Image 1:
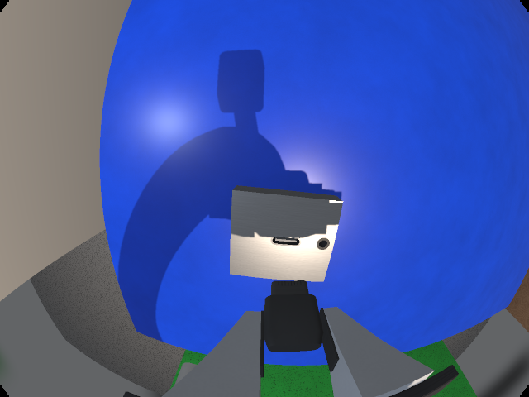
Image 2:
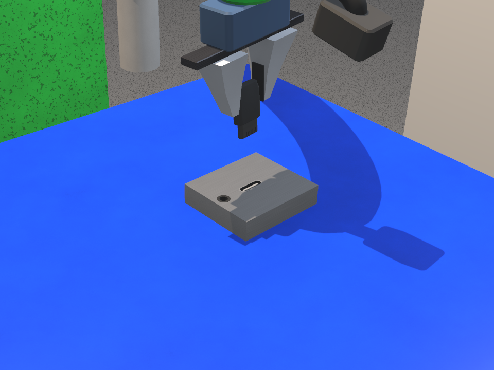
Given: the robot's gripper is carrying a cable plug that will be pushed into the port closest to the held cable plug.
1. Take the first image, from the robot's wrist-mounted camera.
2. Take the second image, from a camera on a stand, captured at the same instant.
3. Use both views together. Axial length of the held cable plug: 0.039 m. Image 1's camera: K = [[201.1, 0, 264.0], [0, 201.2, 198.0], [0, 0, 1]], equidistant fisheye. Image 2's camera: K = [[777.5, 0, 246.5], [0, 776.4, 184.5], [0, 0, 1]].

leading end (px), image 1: (289, 283)
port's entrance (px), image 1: (286, 241)
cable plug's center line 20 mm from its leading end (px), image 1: (291, 312)
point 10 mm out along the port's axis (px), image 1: (286, 247)
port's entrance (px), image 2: (250, 185)
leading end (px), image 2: (248, 134)
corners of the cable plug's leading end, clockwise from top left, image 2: (236, 138), (253, 129), (258, 130), (242, 139)
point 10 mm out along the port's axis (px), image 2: (251, 174)
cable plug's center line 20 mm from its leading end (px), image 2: (246, 109)
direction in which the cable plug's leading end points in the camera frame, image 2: [0.05, 0.88, 0.48]
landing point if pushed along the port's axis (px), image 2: (246, 183)
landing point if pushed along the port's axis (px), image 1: (285, 246)
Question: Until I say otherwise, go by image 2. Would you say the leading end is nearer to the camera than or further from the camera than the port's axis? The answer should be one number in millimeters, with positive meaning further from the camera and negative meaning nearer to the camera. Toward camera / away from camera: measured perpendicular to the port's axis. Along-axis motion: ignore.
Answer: 3.1
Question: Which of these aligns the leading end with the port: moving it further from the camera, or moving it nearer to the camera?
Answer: nearer
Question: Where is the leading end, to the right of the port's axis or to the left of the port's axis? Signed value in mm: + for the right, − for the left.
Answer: -3.4
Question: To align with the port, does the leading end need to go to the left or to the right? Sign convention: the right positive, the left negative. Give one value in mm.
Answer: 3.4
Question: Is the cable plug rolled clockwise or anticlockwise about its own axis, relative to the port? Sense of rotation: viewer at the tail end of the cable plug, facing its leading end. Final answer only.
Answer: anticlockwise
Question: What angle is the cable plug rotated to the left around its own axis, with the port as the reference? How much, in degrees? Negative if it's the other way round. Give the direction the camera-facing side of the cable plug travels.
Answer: -5
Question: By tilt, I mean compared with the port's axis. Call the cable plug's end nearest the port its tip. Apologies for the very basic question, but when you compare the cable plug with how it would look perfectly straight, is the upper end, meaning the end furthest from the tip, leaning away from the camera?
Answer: Yes
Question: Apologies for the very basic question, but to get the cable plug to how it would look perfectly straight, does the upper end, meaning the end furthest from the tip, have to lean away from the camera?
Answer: No
